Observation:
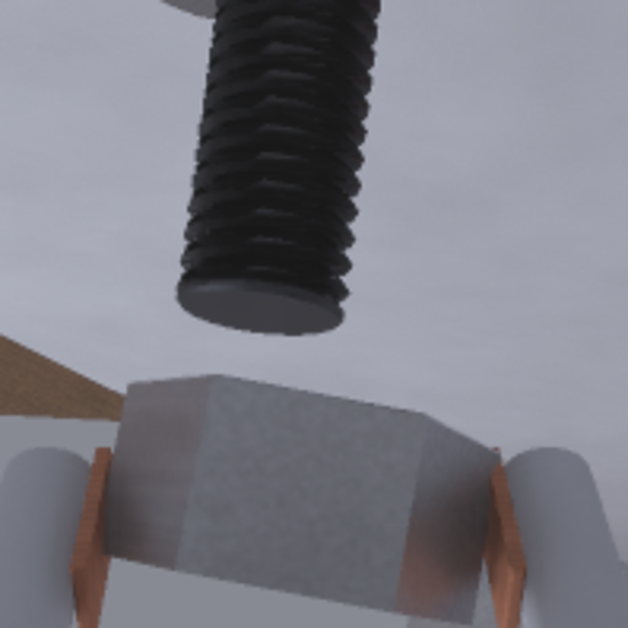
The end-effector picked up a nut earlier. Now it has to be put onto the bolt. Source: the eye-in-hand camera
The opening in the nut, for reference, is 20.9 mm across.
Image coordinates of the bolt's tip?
[259, 314]
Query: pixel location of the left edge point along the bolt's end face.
[180, 304]
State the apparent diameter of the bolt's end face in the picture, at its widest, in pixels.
159 px
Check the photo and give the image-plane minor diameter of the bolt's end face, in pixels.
41 px
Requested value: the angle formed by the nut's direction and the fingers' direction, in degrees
49 degrees
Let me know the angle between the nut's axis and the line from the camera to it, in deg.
83 degrees
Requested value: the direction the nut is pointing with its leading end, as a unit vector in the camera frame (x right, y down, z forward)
[0.19, -0.97, 0.13]
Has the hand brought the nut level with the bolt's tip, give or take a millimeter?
no
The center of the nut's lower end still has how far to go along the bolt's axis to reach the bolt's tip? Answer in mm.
14.1 mm
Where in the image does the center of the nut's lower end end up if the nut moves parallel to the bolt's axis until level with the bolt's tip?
[330, 277]
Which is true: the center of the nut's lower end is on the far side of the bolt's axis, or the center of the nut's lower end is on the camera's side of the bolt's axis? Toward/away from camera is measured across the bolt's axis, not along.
camera's side
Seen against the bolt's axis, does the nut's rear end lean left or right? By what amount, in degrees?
left, 4 degrees
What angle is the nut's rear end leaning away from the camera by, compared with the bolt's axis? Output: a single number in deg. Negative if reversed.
3
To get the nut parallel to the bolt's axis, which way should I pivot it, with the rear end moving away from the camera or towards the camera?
towards
